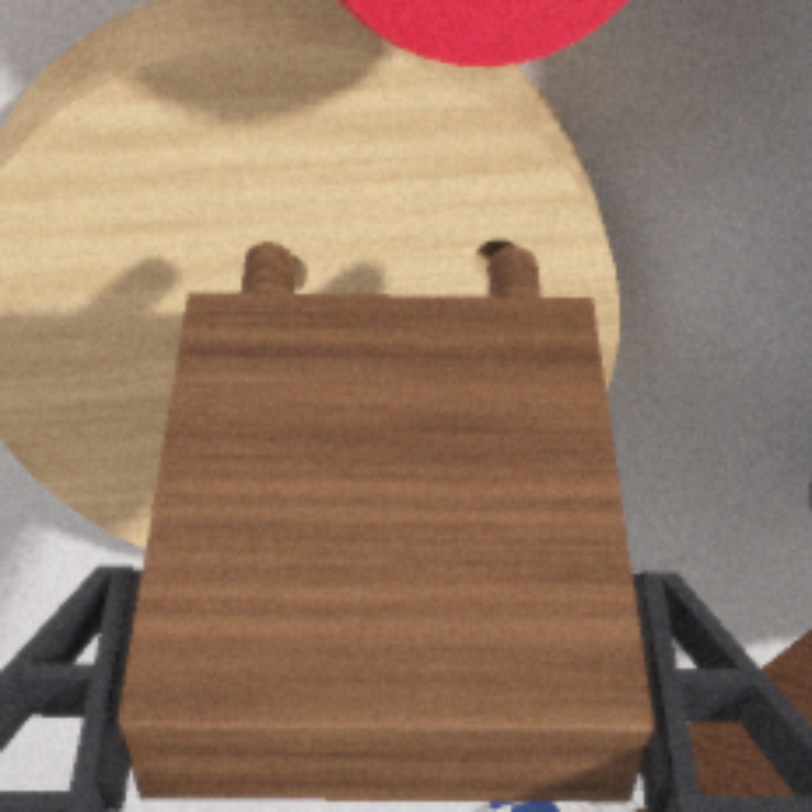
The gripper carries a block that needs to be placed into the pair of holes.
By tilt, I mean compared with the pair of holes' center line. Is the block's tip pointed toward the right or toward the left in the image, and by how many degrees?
Toward the right, 3°
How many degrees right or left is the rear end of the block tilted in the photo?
3° left.
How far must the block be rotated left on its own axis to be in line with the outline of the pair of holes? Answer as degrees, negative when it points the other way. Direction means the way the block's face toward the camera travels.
3
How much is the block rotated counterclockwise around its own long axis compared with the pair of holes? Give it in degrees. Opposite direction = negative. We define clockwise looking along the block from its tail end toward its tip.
-3
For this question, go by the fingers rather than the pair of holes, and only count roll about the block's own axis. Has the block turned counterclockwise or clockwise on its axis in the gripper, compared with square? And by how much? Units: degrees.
0°
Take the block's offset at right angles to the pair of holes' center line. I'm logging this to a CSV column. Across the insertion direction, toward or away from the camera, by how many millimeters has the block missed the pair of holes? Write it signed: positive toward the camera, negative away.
15.0
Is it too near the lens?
Yes
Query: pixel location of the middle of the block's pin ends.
[391, 262]
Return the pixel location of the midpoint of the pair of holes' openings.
[390, 267]
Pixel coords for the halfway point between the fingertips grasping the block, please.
[388, 586]
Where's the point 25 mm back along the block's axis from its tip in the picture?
[390, 383]
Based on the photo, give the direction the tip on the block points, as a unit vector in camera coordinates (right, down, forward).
[-0.01, -0.79, 0.62]
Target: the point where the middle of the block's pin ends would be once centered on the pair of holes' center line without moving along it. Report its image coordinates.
[398, 349]
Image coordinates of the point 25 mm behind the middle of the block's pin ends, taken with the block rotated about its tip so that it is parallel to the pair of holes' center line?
[402, 380]
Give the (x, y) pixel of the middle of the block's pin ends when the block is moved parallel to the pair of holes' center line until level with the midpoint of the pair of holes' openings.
[384, 181]
